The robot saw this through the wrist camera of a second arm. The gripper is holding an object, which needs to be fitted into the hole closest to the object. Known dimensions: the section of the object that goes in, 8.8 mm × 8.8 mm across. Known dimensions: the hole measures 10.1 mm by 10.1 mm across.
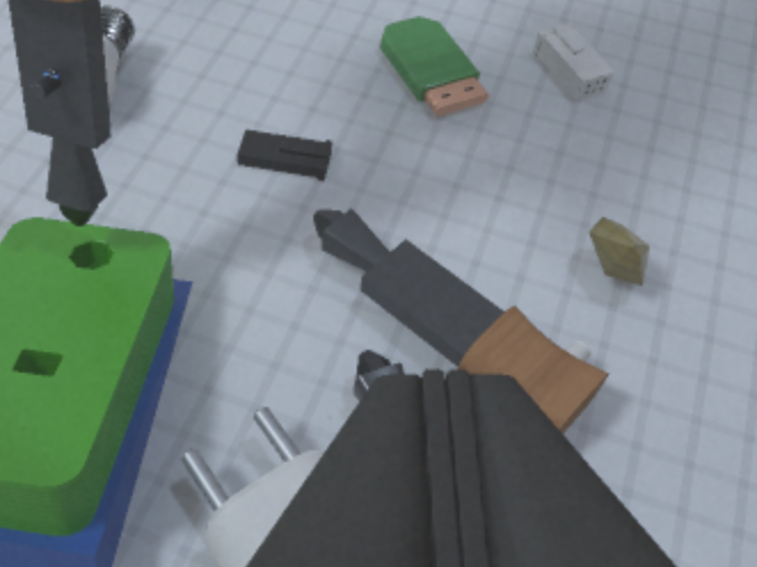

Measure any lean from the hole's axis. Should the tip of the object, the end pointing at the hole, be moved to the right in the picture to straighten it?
Yes
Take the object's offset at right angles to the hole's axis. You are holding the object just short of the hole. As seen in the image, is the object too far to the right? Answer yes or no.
No
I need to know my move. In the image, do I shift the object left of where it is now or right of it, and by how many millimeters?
Right of it, 1.6 mm
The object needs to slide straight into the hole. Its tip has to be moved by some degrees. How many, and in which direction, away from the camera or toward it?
4 degrees, away from the camera.
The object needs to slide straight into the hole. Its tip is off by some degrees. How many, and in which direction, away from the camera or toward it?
4 degrees, toward the camera.
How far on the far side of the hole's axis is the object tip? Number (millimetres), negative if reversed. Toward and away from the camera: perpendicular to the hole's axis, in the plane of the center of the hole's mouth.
2.4
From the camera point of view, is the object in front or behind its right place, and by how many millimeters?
Behind, 2.4 mm
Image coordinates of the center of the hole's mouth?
(92, 254)
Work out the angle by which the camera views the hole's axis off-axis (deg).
49
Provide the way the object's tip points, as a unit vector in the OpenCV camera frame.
[-0.08, 0.78, 0.62]
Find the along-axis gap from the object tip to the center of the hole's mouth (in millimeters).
8.8
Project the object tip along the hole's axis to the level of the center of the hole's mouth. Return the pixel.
(84, 249)
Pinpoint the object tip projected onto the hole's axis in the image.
(87, 227)
